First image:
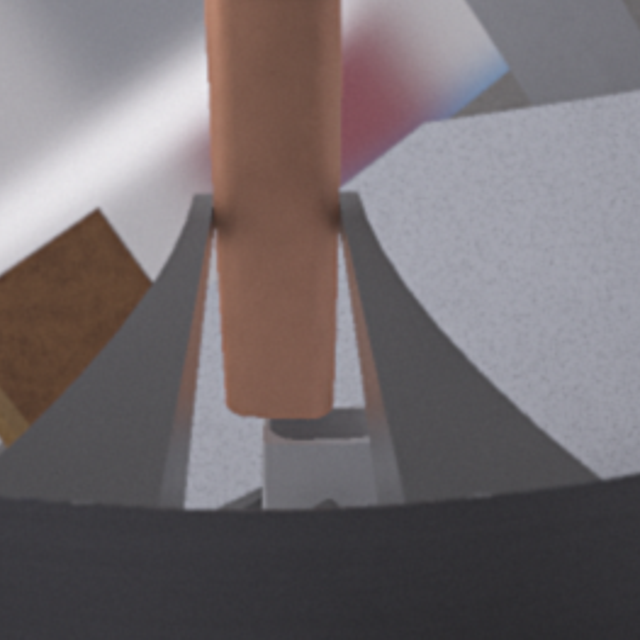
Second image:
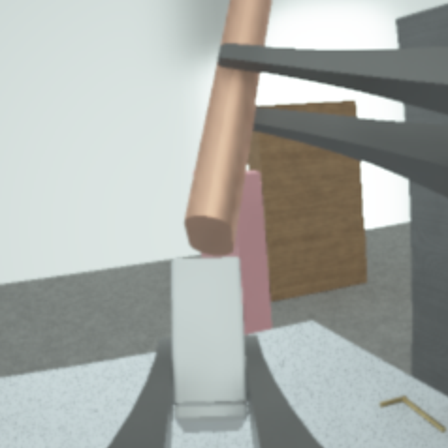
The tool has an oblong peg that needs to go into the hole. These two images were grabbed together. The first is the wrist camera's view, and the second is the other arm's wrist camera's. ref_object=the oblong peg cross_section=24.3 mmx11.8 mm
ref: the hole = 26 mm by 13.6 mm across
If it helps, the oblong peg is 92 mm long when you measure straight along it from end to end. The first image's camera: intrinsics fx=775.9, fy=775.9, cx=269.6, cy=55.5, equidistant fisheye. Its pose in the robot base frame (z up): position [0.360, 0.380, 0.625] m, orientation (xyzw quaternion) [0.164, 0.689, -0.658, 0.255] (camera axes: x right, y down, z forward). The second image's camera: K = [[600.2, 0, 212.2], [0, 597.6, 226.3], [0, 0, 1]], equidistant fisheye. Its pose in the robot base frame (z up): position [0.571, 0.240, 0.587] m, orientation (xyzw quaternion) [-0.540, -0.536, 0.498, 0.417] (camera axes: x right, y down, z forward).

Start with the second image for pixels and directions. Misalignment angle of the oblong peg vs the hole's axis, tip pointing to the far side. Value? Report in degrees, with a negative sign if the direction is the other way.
0

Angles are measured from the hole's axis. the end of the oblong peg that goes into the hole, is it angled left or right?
left

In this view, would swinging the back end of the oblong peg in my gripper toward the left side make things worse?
No

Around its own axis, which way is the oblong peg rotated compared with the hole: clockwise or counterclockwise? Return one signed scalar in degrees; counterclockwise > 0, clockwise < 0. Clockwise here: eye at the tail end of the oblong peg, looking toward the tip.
-4

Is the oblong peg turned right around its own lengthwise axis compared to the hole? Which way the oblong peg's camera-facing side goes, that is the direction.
no

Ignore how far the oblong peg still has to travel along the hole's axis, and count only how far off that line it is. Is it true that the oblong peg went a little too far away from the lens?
No

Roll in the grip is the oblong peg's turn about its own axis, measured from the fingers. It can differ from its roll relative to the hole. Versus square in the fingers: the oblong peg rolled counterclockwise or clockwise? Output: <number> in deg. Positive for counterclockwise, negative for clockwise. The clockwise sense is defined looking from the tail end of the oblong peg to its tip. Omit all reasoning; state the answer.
-4

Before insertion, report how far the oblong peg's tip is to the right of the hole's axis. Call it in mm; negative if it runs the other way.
1.2

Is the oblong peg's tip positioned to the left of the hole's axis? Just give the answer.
no
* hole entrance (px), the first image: [325, 423]
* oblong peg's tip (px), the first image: [279, 401]
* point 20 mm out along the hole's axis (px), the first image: [326, 347]
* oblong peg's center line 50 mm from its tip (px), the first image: [276, 204]
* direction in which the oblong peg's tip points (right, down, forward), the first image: [0.02, 0.96, 0.27]
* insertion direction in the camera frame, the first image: [0.01, 1.00, 0.08]
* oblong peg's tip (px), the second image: [209, 237]
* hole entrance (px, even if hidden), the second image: [206, 277]
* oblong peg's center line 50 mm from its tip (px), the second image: [237, 82]
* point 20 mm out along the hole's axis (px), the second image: [203, 209]
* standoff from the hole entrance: 7.1 mm
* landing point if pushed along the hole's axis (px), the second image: [210, 263]
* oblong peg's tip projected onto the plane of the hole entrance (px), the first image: [279, 427]
